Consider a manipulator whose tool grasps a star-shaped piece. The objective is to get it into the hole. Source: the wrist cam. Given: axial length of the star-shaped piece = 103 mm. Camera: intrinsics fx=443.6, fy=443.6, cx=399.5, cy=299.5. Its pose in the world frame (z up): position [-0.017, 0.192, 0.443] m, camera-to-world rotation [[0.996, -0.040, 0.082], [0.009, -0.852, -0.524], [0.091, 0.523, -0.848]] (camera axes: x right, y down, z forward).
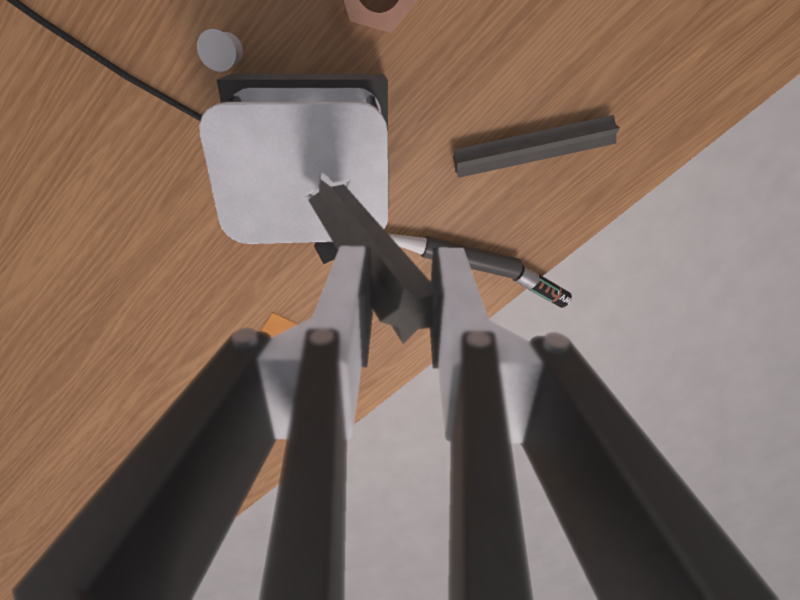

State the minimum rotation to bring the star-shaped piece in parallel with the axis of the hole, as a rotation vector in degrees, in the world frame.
[0, -15, 0]
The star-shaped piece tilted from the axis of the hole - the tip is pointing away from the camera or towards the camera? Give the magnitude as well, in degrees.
4 degrees away
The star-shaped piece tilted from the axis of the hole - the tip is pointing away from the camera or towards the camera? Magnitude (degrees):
4 degrees away
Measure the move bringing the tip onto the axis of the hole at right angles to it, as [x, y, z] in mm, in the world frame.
[0.4, -2.1, 0.0]
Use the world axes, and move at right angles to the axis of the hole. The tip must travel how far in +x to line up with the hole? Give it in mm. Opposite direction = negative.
0.4
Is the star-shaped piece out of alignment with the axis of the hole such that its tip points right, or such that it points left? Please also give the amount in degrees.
15 degrees left
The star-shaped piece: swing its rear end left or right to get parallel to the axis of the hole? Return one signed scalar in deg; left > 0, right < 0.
15
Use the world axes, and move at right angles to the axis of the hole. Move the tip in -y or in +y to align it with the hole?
-y
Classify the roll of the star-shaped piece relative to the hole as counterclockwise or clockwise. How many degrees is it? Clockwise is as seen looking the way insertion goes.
0 degrees
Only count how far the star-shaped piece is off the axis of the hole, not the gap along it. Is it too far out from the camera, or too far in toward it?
Too far in toward the camera, 2.0 mm.
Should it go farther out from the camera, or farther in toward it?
Farther out from the camera, 2.0 mm.
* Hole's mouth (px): (330, 195)
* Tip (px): (328, 197)
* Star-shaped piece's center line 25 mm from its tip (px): (341, 216)
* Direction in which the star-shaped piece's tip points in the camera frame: [-0.35, -0.49, 0.80]
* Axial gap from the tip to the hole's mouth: 9.7 mm
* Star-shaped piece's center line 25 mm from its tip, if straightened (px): (325, 217)
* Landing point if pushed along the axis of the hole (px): (329, 190)
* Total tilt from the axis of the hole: 15 degrees
